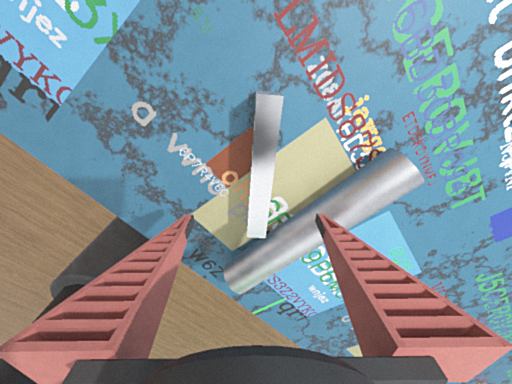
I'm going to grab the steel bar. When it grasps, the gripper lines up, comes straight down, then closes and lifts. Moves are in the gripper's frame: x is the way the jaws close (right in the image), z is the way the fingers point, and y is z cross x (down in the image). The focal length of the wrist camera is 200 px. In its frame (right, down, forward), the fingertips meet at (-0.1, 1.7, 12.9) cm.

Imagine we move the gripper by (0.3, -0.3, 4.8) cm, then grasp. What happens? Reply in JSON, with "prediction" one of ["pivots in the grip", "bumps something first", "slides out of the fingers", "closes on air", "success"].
{"prediction": "success"}

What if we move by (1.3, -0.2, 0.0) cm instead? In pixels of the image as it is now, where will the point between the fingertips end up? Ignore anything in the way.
(275, 214)

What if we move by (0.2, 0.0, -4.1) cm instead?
(259, 271)

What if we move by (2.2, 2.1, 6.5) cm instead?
(277, 194)
